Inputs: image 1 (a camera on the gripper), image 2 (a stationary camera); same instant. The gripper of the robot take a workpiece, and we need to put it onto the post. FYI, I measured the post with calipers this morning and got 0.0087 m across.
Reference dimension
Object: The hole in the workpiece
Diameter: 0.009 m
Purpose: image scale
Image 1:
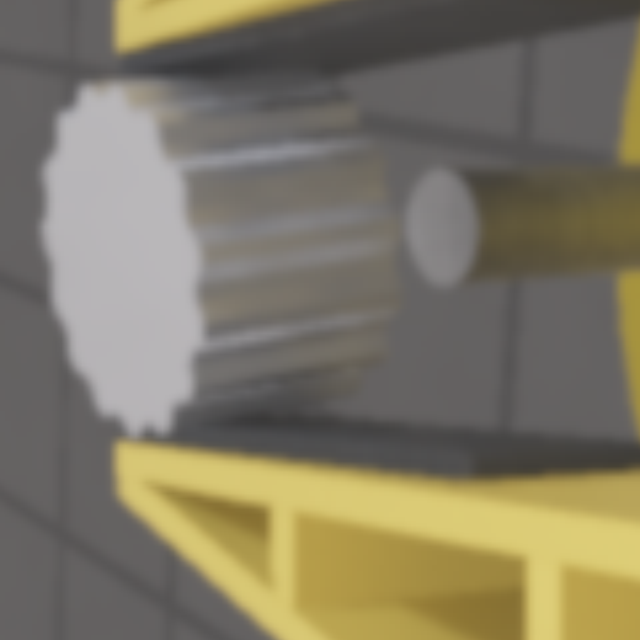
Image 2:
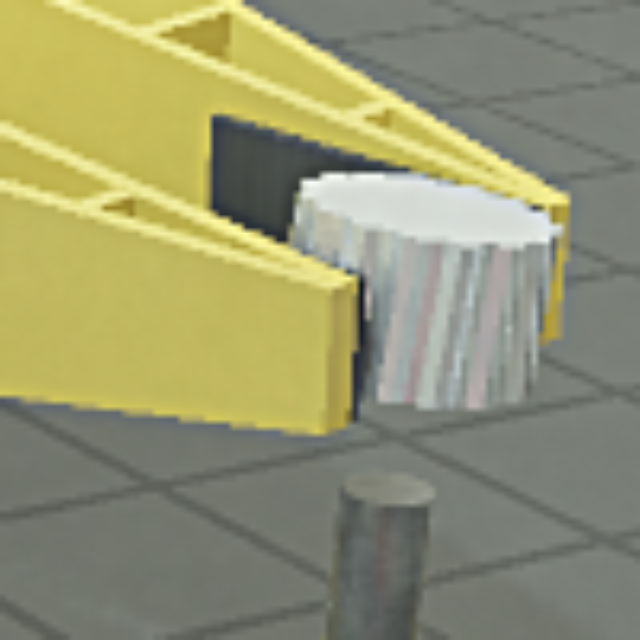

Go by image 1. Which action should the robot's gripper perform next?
Tilt the workpiece's back end 5 degrees toward the top of the picture, pivoting on its leading end. Then guide it straight on.
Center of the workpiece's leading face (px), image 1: (307, 233)
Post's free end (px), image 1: (441, 227)
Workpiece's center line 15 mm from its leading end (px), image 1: (117, 261)
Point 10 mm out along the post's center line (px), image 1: (327, 233)
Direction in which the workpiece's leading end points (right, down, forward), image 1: [0.85, -0.15, 0.50]
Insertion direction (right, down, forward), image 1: [0.85, -0.06, 0.52]
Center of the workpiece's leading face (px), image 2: (400, 368)
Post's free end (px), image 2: (387, 488)
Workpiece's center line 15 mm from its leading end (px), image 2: (429, 208)
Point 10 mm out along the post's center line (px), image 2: (398, 386)
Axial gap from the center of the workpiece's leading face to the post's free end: 11.7 mm
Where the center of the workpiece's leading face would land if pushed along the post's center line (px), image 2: (387, 488)
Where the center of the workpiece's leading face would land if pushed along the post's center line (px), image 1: (441, 227)
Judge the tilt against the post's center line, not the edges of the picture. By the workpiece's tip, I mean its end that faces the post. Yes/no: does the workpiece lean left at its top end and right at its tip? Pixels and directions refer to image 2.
no
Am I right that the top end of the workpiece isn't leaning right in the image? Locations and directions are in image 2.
No
